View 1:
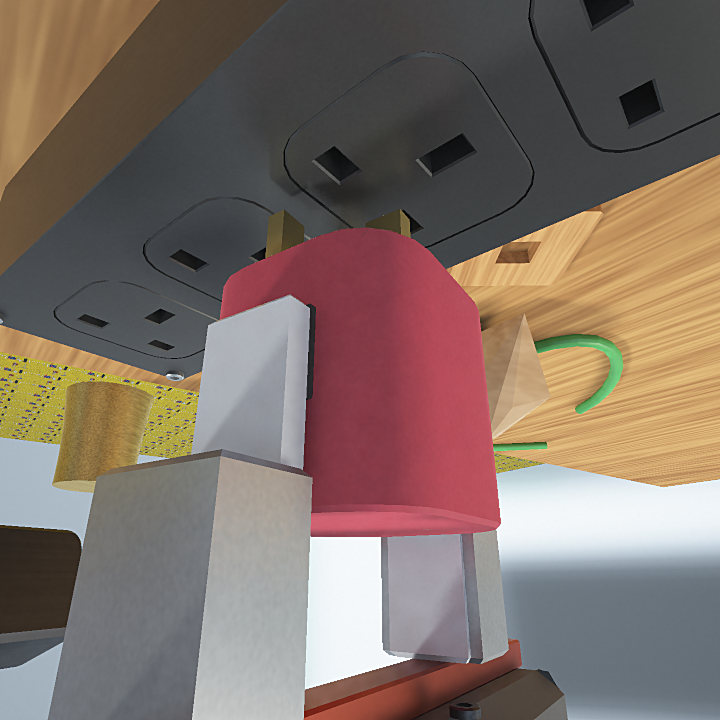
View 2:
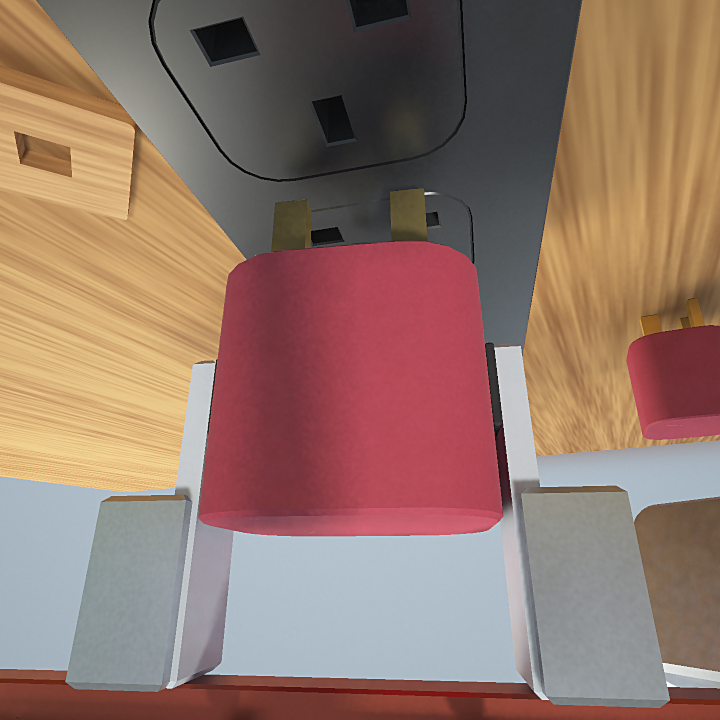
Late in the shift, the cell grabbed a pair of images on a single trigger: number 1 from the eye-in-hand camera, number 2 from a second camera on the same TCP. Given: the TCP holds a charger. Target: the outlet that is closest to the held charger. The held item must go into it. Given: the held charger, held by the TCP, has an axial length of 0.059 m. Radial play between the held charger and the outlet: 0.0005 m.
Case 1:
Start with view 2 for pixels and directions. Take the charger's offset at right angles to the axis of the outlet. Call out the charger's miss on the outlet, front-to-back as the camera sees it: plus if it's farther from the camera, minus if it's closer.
-14.8 mm
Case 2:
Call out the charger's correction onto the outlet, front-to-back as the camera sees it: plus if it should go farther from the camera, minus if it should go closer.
+14.8 mm
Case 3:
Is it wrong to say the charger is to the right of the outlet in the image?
Yes
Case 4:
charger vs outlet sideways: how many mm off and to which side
5.2 mm, left
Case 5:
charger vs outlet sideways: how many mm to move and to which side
5.2 mm, right
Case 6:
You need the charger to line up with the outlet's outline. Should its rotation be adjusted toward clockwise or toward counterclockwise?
It should be adjusted toward counterclockwise.
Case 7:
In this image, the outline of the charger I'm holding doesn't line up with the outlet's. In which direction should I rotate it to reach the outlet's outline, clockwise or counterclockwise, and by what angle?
Counterclockwise, 5.6°.
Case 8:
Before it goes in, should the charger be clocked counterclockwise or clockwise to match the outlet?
counterclockwise
